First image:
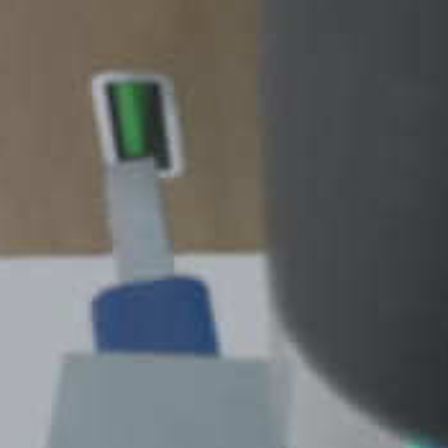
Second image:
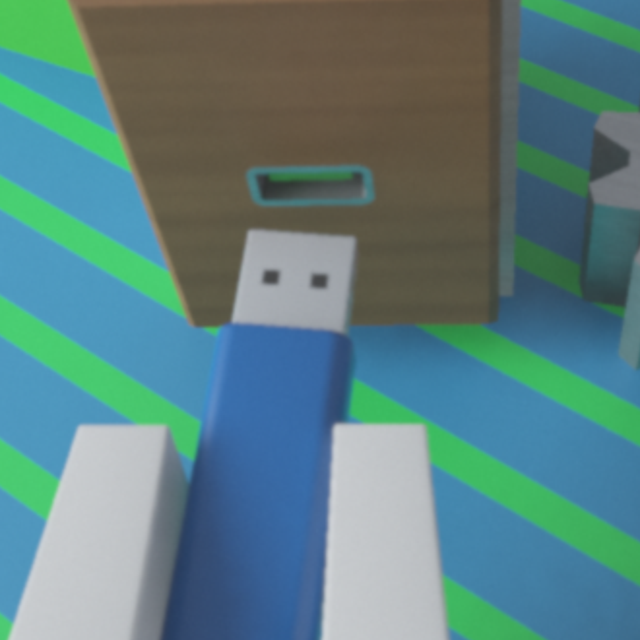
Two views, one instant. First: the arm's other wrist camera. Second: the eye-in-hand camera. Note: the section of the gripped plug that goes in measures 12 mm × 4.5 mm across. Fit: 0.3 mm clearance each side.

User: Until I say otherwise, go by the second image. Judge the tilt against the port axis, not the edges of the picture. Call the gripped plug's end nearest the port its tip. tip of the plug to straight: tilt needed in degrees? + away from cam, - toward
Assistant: +11.6°
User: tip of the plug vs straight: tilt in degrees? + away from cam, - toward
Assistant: -11.6°
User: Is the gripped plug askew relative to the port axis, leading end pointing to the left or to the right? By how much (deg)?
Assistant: 2.8° right
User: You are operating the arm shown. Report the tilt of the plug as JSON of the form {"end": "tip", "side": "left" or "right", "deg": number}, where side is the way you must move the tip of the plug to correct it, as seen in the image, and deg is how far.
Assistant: {"end": "tip", "side": "left", "deg": 2.8}
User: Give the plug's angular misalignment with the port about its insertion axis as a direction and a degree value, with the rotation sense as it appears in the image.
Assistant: clockwise 2.2 deg
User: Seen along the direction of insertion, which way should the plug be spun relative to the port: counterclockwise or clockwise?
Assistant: It should be spun counterclockwise.
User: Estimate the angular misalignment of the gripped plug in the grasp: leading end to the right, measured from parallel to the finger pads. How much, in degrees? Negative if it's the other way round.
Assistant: +5.5
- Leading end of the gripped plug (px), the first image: (133, 199)
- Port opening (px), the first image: (138, 127)
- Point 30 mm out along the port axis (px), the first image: (112, 427)
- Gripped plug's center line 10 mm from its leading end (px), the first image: (148, 299)
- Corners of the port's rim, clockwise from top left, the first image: (102, 80), (160, 80), (172, 170), (117, 171)
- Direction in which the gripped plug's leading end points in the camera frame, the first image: [-0.22, -0.80, 0.56]
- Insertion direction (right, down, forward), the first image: [-0.04, -0.76, 0.65]
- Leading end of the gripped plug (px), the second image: (304, 241)
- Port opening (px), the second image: (311, 185)
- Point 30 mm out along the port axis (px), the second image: (287, 416)
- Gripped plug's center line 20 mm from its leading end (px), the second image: (277, 413)
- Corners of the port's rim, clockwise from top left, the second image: (254, 172), (362, 171), (366, 198), (261, 200)
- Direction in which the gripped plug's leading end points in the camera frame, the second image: [0.09, -0.88, 0.47]
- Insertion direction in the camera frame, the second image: [0.02, -0.77, 0.63]
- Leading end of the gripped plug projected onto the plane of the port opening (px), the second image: (310, 186)
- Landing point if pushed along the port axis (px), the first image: (139, 128)
